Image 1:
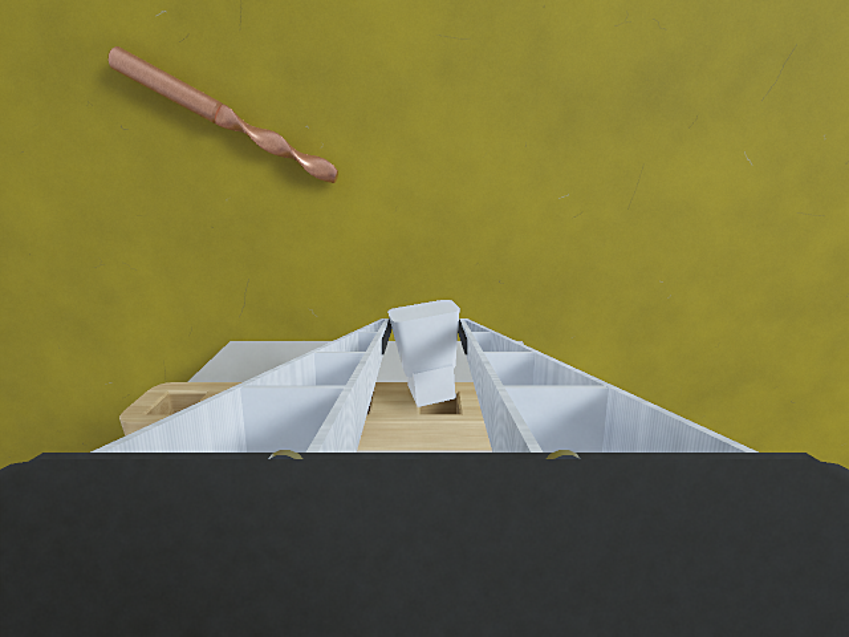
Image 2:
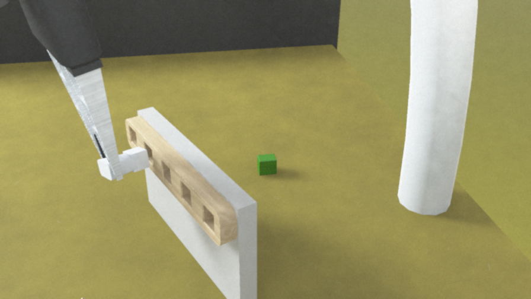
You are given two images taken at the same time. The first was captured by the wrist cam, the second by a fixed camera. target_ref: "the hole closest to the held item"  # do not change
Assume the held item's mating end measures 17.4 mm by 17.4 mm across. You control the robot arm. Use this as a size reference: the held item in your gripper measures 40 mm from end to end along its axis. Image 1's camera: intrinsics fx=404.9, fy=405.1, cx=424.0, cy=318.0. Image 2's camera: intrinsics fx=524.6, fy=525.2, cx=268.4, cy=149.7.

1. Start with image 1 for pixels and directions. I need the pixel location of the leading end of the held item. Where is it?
[431, 393]

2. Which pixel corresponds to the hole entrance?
[439, 402]

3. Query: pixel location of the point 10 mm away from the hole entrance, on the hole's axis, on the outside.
[439, 383]

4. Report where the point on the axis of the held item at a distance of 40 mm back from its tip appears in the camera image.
[423, 311]

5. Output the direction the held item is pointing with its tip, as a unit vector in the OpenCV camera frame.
[0.09, 0.92, 0.38]

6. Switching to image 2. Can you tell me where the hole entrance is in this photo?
[148, 154]

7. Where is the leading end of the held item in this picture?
[144, 156]

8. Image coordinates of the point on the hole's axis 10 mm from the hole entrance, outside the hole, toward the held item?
[138, 157]

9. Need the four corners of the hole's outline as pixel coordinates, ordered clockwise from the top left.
[144, 142], [151, 150], [153, 166], [146, 158]

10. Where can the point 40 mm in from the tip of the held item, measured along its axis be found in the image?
[104, 169]

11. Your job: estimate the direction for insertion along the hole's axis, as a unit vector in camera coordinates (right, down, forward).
[0.83, -0.28, 0.49]

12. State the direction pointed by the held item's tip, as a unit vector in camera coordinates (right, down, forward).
[0.78, -0.30, 0.55]

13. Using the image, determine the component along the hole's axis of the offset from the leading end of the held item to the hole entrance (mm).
5 mm

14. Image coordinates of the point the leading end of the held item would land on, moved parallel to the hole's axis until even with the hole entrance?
[150, 154]

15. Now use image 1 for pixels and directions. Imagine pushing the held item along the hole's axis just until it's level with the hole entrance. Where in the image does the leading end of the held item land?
[431, 403]

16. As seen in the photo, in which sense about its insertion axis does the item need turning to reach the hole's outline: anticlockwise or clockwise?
clockwise

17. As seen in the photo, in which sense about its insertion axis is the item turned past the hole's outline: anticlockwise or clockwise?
anticlockwise

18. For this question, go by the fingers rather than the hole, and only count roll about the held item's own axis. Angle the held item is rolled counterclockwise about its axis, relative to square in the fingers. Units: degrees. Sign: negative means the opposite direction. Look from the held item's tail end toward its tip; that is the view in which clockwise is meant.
15

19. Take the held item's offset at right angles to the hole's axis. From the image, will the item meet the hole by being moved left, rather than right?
No

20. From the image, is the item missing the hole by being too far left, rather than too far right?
Yes

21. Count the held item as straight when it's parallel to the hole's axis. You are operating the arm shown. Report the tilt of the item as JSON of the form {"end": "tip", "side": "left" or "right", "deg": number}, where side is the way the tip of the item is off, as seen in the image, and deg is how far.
{"end": "tip", "side": "right", "deg": 5}

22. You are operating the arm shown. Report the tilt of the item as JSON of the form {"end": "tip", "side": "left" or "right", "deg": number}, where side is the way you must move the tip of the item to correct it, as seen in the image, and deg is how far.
{"end": "tip", "side": "left", "deg": 5}
